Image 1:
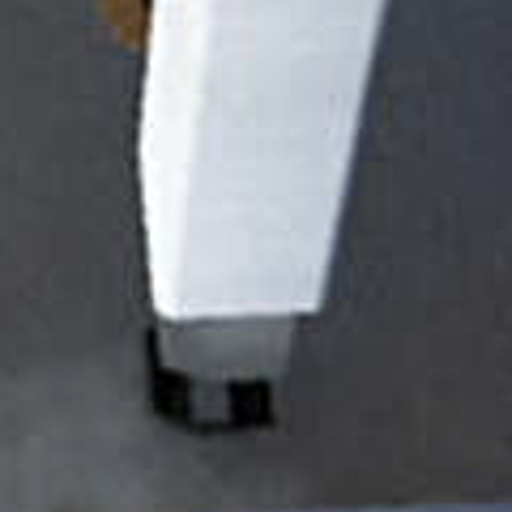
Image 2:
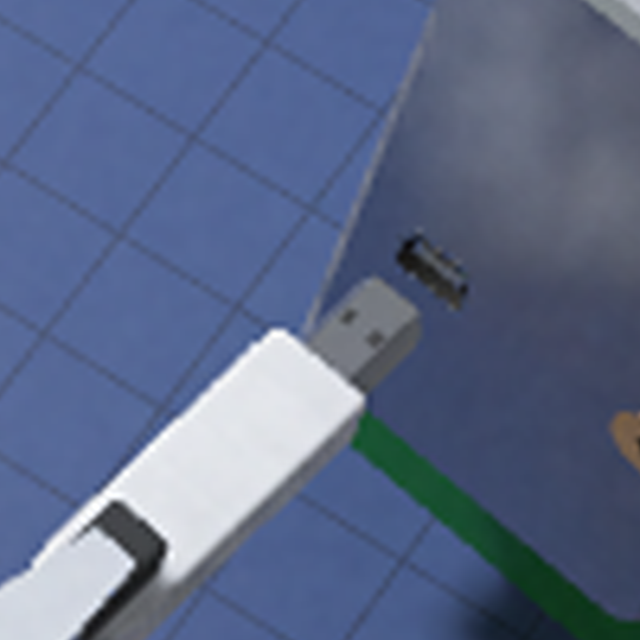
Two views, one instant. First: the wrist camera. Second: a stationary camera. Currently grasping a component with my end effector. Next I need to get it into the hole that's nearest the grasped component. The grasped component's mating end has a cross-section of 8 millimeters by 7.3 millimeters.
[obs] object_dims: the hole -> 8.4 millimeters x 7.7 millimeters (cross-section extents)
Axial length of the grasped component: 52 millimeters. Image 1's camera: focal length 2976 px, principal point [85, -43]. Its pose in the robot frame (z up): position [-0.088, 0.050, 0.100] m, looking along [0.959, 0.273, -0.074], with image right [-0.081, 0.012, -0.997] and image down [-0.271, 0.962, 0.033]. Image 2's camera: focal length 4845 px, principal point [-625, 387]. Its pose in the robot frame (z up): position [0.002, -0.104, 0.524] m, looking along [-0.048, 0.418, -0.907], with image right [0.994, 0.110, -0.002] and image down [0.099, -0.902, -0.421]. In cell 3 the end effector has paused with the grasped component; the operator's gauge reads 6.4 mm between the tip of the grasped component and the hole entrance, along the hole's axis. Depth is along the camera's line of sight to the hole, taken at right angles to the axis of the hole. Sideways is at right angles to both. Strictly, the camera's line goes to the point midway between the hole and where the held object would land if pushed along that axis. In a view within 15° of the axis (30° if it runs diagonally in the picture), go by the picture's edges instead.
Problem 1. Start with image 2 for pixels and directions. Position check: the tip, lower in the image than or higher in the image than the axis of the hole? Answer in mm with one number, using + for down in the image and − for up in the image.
-0.2

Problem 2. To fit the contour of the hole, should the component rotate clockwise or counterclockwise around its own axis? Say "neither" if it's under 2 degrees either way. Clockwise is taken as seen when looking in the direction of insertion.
neither
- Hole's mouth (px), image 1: [208, 369]
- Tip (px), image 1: [217, 323]
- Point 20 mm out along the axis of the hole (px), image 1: [234, 209]
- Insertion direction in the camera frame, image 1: [-0.04, 0.57, 0.82]
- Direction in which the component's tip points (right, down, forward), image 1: [-0.04, 0.58, 0.82]
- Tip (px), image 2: [391, 308]
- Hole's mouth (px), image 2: [433, 270]
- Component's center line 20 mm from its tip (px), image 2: [263, 431]
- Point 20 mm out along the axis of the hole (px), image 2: [305, 392]
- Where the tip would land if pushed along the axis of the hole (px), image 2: [432, 269]
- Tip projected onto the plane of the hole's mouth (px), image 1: [209, 371]

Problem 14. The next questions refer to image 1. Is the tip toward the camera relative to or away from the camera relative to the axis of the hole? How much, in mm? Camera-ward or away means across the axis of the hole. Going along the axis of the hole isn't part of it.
Toward, 0.1 mm
